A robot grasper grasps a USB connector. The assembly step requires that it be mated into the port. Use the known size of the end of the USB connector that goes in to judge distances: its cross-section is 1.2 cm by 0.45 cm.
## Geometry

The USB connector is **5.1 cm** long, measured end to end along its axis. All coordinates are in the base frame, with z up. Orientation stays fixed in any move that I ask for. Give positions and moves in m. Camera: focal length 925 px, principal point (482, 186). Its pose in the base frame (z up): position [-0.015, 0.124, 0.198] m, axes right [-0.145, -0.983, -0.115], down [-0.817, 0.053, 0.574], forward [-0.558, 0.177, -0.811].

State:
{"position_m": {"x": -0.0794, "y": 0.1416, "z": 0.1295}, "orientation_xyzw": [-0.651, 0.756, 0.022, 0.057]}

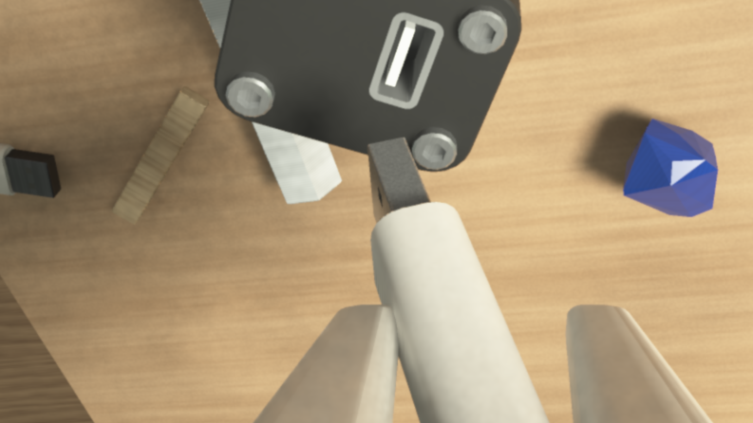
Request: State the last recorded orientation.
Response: [-0.651, 0.756, 0.022, 0.057]
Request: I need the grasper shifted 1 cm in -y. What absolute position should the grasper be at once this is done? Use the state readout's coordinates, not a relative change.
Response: {"x": -0.0794, "y": 0.1316, "z": 0.1295}
